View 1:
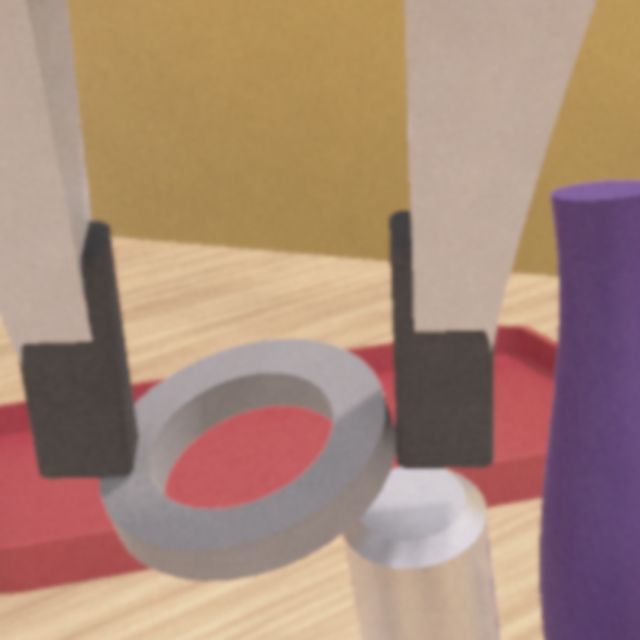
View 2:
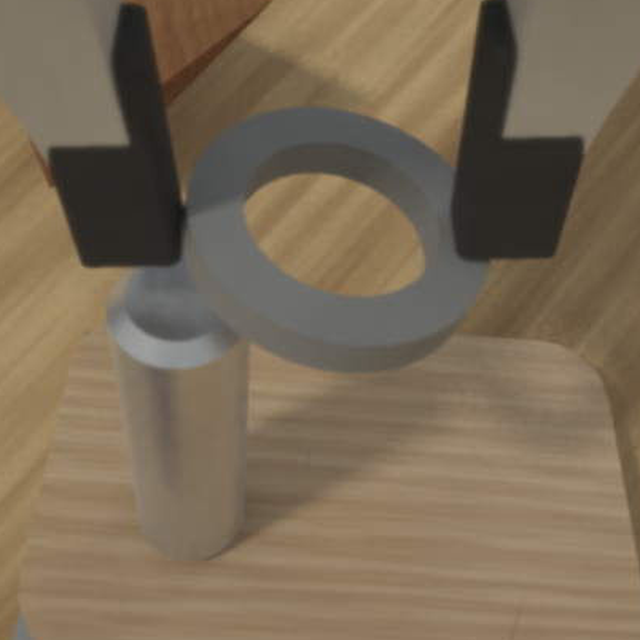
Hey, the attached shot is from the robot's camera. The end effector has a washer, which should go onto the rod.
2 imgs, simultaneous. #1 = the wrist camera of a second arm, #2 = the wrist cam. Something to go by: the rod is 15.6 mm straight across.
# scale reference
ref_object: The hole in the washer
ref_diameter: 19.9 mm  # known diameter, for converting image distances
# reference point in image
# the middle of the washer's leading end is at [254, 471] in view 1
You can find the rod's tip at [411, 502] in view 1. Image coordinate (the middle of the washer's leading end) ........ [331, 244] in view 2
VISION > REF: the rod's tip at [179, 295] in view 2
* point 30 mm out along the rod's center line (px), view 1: [377, 274]
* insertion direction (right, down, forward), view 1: [0.14, 0.80, 0.58]
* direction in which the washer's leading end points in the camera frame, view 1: [0.29, 0.77, 0.58]
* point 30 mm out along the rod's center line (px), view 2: [167, 86]
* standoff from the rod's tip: 7.6 mm
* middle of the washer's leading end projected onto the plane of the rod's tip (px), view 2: [325, 288]
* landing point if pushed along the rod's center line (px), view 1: [265, 525]

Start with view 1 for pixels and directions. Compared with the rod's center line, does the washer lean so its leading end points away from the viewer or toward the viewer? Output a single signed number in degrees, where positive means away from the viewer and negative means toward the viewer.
0.2

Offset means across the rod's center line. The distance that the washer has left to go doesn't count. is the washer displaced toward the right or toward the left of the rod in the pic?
toward the left

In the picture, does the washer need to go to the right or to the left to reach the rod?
It needs to go to the right.

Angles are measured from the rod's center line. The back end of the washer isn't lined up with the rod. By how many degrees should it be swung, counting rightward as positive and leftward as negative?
+8.5°

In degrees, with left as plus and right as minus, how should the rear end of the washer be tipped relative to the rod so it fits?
-8.5°

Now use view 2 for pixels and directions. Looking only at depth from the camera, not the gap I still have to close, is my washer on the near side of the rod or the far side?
It's on the far side.

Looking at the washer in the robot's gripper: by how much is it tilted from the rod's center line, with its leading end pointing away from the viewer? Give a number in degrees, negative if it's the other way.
-1.3
